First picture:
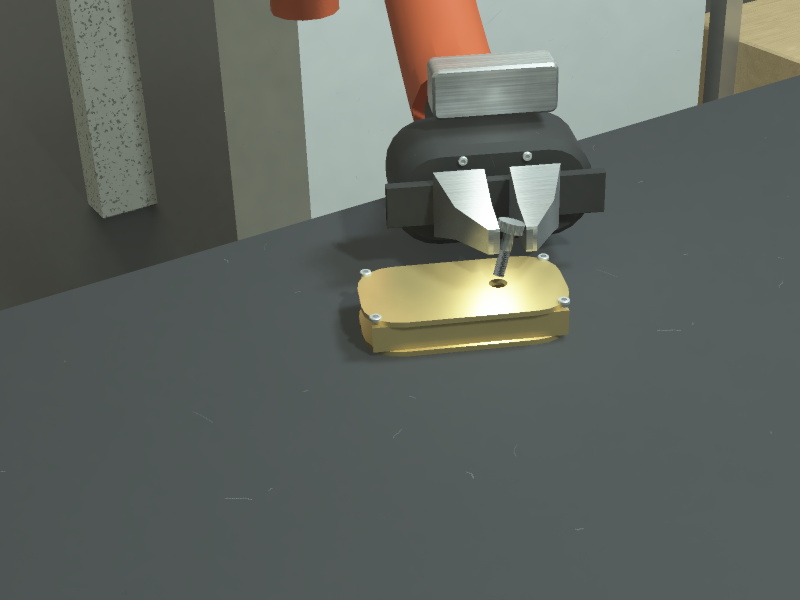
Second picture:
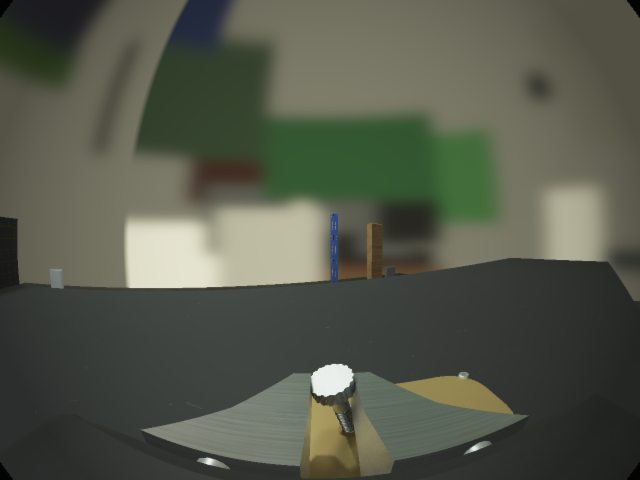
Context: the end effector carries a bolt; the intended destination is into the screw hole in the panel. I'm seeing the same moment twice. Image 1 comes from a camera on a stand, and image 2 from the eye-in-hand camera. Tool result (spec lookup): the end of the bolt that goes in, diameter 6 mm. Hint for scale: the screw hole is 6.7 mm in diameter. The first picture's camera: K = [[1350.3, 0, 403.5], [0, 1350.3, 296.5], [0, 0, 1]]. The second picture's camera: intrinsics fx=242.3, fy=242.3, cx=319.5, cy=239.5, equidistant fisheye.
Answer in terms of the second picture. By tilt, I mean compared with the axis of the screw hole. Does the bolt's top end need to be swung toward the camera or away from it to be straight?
The top end needs to be swung away from the camera.
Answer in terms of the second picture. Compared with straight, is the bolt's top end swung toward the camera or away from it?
The top end is swung toward the camera.
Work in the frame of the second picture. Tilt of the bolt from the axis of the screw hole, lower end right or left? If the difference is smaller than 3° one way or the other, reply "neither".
Right
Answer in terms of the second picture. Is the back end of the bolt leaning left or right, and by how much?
Left, 14°
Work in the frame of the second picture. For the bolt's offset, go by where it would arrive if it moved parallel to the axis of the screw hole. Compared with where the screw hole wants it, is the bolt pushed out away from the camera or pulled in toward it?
Pulled in
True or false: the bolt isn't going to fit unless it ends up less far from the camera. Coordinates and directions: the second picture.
False
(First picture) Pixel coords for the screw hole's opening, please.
(498,283)
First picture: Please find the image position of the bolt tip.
(498,275)
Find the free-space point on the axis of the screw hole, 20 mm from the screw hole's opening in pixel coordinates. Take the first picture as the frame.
(498,247)
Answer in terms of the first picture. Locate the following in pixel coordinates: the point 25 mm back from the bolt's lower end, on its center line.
(511,228)
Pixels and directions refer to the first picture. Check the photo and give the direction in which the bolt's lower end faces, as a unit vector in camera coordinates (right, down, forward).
[-0.23, 0.93, 0.28]
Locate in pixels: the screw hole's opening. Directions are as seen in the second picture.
(350,429)
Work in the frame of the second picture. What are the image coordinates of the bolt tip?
(350,427)
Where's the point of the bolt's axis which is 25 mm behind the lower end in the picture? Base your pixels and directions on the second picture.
(333,386)
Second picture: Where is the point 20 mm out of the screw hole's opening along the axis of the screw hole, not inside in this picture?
(353,390)
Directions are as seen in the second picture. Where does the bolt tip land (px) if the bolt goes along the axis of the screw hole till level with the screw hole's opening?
(349,433)
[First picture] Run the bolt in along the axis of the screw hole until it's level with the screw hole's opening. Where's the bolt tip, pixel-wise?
(498,281)
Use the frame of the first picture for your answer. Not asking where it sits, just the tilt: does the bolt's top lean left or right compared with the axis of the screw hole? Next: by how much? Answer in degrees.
Right, 14°
